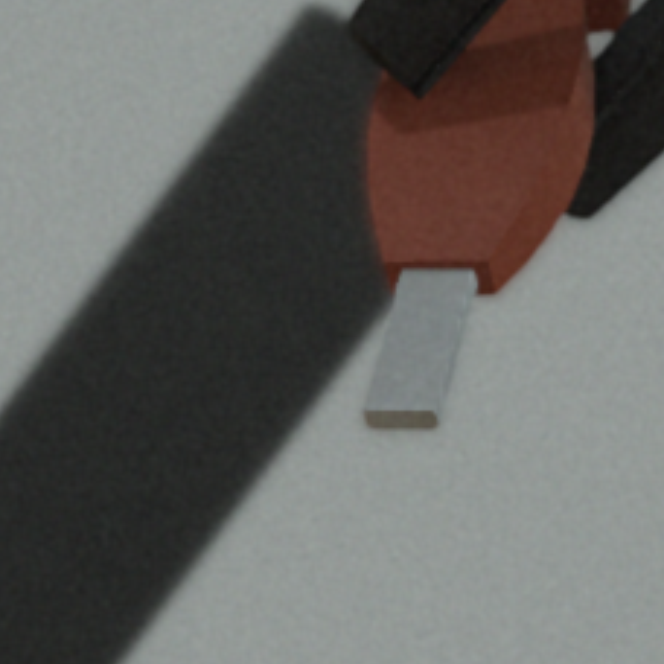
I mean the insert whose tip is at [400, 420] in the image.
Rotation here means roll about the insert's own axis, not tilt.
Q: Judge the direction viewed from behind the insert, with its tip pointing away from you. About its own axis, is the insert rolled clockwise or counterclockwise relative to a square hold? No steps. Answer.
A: counterclockwise
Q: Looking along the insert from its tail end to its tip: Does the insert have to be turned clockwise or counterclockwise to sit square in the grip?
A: clockwise
